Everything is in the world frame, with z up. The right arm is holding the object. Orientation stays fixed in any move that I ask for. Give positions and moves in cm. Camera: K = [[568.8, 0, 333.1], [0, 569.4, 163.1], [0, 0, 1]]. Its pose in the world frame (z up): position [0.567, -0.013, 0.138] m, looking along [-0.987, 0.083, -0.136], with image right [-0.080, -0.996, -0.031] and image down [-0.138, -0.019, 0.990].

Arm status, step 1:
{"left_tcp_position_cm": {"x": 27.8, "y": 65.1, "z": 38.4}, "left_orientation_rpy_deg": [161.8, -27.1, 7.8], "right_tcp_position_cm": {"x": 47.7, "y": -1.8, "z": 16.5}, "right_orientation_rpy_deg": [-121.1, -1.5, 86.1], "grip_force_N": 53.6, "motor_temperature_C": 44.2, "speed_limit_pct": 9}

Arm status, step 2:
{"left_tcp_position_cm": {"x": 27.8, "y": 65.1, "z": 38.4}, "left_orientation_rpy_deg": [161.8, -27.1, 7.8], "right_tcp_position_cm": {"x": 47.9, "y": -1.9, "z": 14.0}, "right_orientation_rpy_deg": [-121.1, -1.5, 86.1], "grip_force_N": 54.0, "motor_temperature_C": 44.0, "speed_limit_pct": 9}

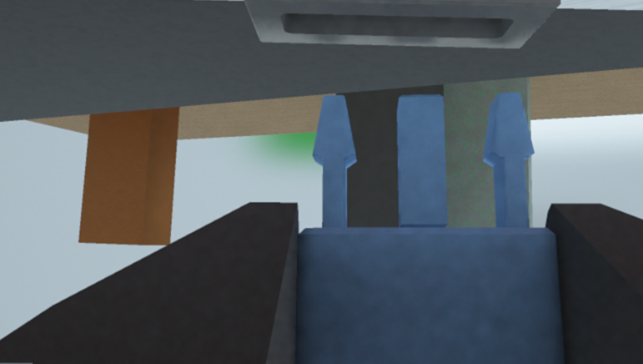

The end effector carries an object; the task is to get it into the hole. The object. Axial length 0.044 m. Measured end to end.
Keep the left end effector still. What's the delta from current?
{"x": 0.0, "y": 0.0, "z": 0.0}
